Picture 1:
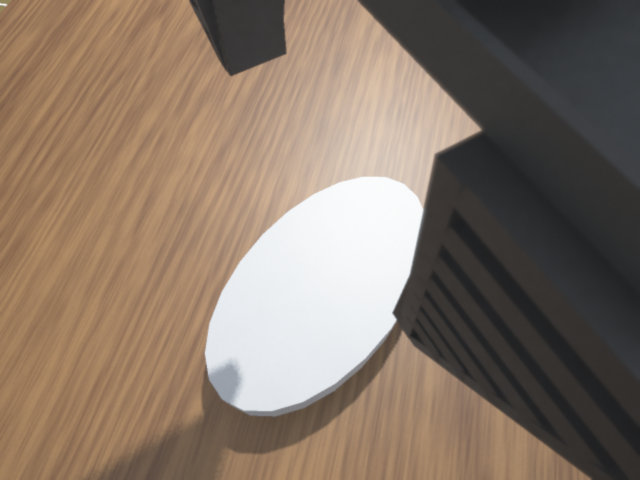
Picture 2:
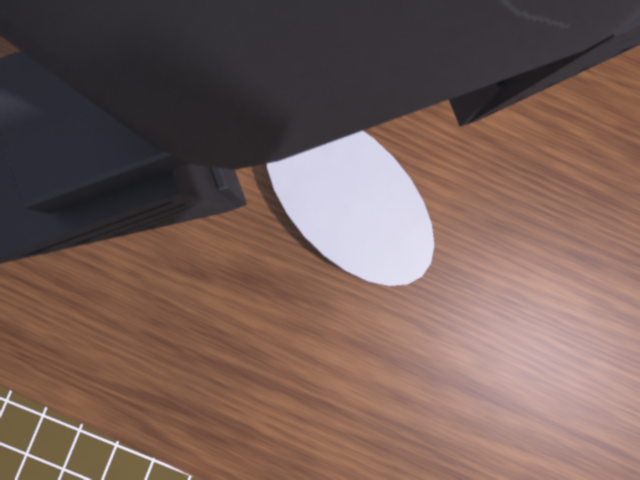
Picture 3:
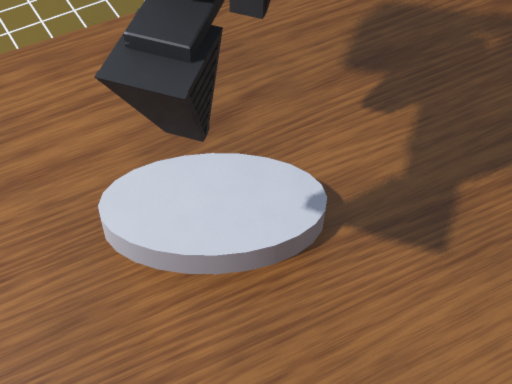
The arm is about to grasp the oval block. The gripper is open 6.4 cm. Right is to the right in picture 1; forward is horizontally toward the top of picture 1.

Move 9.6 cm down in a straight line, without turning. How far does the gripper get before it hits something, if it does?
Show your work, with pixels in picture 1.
Path of the gripper's tip: [331, 163] to [326, 312]
Height above the table: 9.5 cm to -0.1 cm
After 8.0 cm, a finger hits the oval block at [299, 221].
Answer: About 8.0 cm
